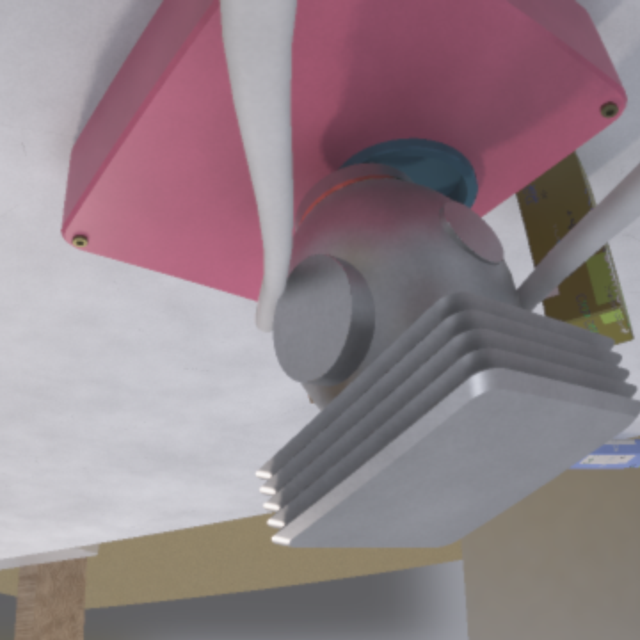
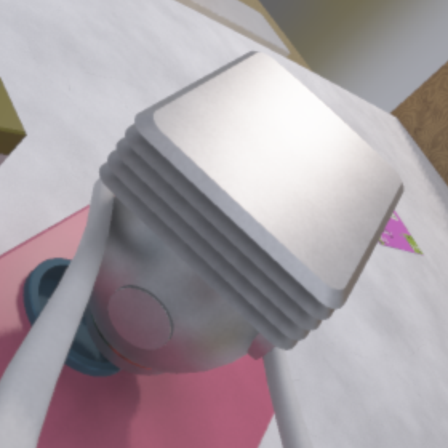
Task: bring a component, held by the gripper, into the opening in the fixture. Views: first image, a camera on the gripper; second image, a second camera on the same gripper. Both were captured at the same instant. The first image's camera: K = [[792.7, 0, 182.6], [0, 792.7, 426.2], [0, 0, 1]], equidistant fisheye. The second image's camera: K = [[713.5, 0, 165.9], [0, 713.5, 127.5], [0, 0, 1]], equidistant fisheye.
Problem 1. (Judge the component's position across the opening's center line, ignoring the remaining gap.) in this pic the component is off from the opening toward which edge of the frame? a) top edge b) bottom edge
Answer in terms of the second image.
b
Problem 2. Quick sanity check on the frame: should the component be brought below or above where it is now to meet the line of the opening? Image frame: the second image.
Above
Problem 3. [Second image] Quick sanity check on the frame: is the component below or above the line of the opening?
Below
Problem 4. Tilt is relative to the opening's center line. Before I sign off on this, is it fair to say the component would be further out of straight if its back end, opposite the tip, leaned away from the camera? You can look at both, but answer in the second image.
No
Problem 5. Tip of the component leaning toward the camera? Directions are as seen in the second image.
No
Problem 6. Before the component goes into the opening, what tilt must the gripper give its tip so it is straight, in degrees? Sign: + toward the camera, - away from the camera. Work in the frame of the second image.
+12°
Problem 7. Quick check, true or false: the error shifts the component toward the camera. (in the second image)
False
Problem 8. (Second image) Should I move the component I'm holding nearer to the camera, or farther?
I should move it nearer.
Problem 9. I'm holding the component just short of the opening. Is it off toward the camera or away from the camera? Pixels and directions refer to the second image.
It's off away from the camera.
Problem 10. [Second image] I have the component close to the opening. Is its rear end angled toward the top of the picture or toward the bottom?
Top
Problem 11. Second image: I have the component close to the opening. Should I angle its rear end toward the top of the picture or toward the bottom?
Bottom
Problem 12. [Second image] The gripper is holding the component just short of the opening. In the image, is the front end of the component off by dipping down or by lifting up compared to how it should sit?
down
